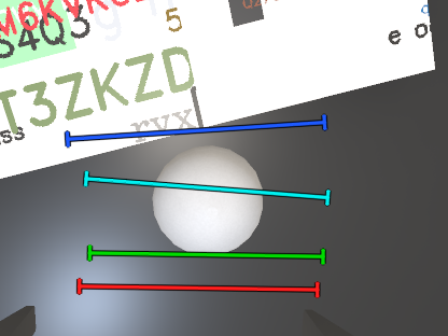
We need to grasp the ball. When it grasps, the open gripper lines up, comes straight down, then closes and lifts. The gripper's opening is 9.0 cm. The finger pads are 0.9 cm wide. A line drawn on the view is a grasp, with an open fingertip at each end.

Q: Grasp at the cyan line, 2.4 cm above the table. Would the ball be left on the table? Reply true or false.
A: false
